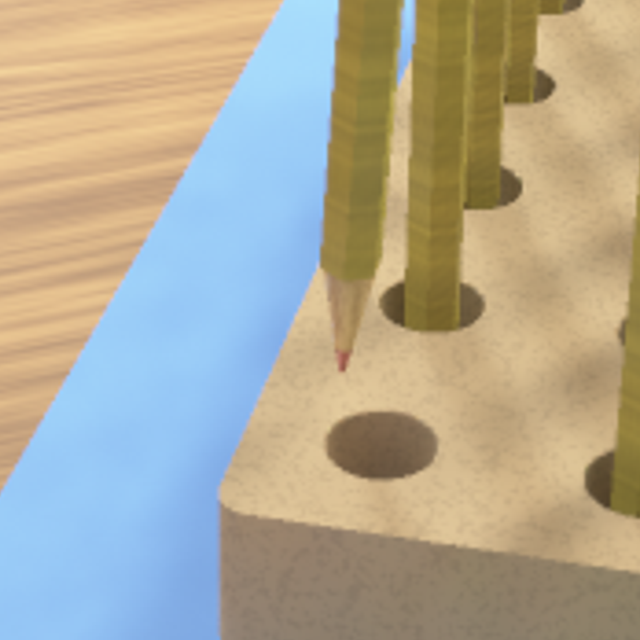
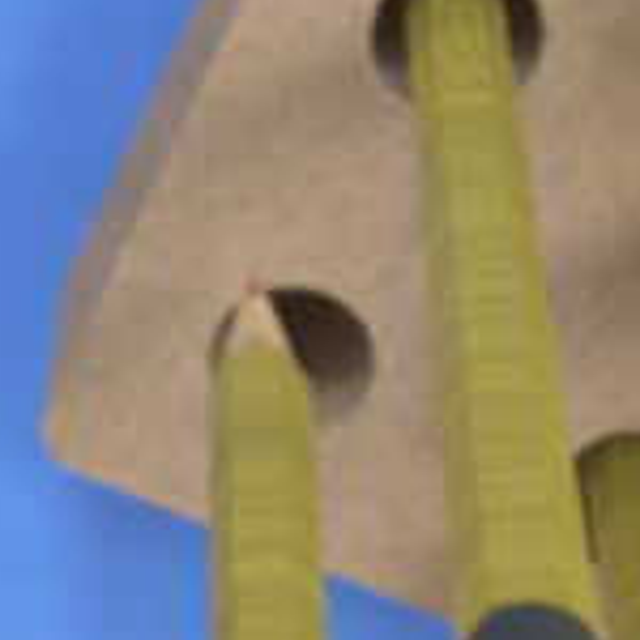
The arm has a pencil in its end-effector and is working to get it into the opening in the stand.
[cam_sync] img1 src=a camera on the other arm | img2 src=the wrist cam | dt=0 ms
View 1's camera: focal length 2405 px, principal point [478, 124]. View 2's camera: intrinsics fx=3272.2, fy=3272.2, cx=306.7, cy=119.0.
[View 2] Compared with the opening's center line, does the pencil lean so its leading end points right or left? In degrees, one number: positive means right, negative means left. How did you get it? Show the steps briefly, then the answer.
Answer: Leading end at [253, 282]
30 mm back along its center line: [263, 505]
If it were straight, that would be at [246, 481]
The difference has a component of 17.4 px right
At about 15.3 px/mm, that's 17.4 / 15.3 = 1.1 mm
Its tail end leans asin(1.1 / 30) = 2° that way, so its leading end points left
Final answer: -2
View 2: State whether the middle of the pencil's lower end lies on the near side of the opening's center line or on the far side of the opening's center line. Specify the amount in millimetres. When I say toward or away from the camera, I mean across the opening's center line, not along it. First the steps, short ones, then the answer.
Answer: View 2: leading end at [253, 282], opening at [291, 363]
View 1: leading end at [342, 371], opening at [381, 443]
Let g be the gap along the axis, d the offset away from view 2's camera, and s the offset to the right in view 2
s ≈ -3.0 mm
In view 2 it looks -5.9 mm out along the axis: 0.45 g + 0.89 d + 0.01 s = -5.9
In view 1 it looks 8.0 mm out along the axis: 0.8 g - 0.58 d + 0.12 s = 8.0
Solving: g = 4.1 mm, d = -8.7 mm
Final answer: near side, 8.7 mm
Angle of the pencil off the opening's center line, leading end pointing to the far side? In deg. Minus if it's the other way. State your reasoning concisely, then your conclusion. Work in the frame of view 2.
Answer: If it were straight, the pencil would be seen about 26° from end-on
It's seen about 29° from end-on
Its tail end leans 29 - 26 = 3° to the far side, so its leading end points to the near side
Final answer: -3
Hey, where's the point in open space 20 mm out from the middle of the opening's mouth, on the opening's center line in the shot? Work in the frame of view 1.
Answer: [385, 292]
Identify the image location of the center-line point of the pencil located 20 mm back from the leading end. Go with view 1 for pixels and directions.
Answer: [353, 225]
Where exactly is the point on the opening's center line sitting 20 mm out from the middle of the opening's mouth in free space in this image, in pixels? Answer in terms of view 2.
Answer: [290, 492]
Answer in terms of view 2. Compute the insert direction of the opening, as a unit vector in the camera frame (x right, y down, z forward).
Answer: [0.00, -0.39, 0.92]
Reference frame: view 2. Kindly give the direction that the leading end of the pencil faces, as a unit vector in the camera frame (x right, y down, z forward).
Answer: [-0.04, -0.44, 0.90]
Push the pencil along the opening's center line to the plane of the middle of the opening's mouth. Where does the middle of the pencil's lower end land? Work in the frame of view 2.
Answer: [254, 258]
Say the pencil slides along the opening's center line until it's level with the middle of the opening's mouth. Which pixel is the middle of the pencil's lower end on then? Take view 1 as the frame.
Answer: [341, 401]
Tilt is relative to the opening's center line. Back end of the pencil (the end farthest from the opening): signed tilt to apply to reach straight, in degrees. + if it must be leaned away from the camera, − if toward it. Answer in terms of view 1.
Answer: 3°
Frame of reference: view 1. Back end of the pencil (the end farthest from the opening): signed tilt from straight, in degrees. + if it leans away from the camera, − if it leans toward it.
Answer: -3°
